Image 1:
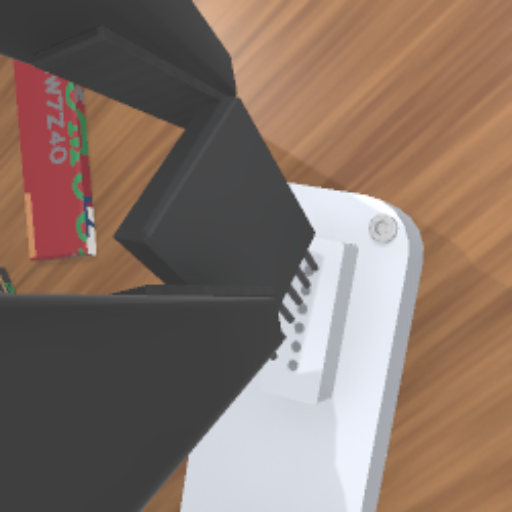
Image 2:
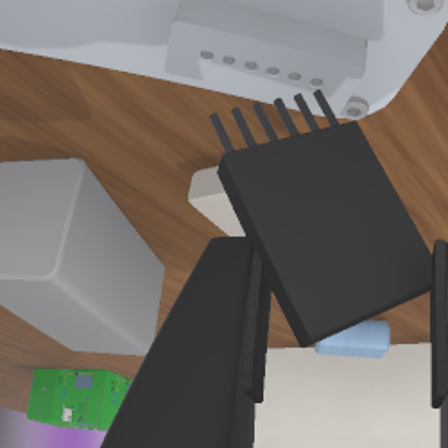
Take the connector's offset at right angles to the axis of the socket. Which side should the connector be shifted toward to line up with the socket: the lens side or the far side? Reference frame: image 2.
the lens side
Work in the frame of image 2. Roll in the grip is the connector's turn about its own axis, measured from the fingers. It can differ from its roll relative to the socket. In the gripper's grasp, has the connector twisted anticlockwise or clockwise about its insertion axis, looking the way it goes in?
Clockwise
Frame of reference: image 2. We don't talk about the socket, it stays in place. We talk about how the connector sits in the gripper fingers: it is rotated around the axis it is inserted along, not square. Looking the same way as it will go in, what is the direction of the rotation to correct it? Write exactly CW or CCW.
CCW
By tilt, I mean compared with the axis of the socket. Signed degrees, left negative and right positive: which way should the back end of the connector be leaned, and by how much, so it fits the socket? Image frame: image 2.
-31°
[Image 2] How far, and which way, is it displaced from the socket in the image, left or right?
1.7 mm right
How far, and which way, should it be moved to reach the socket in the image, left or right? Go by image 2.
1.7 mm left
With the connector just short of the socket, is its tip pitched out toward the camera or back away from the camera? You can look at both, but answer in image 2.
Out toward the camera
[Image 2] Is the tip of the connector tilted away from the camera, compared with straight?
No
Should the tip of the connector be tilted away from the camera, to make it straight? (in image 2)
Yes
